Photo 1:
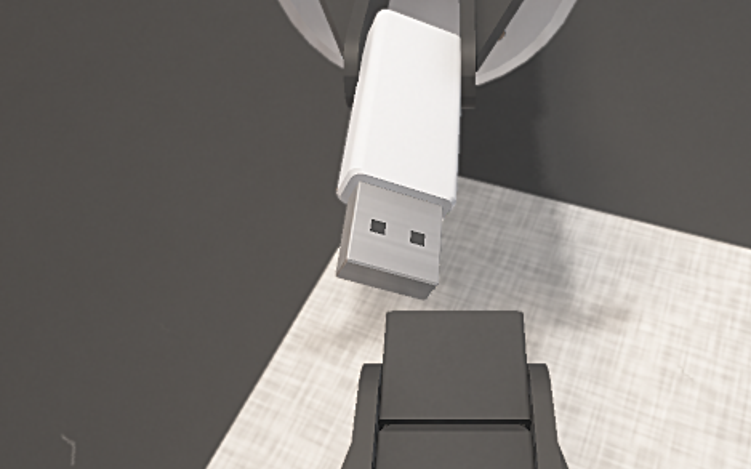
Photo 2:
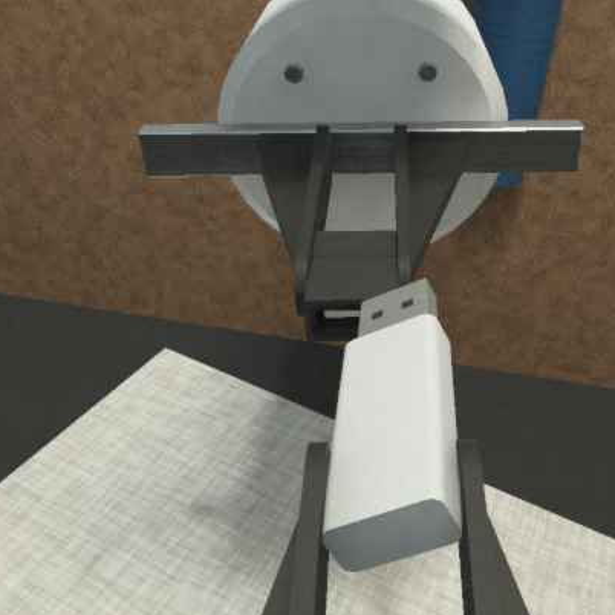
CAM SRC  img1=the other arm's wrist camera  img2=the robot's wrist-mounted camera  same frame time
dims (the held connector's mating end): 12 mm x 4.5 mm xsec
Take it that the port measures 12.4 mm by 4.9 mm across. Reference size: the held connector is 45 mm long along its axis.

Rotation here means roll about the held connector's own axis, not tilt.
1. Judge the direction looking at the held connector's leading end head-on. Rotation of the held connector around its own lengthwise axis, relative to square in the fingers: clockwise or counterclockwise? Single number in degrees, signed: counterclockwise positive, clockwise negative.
-25
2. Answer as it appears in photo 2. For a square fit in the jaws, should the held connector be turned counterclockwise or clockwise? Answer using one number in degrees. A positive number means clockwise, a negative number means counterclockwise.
25
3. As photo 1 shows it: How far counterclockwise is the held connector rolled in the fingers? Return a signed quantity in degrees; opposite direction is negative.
-25
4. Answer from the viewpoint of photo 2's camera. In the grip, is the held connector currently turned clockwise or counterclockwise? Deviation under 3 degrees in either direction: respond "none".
counterclockwise
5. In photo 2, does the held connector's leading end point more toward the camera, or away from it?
away
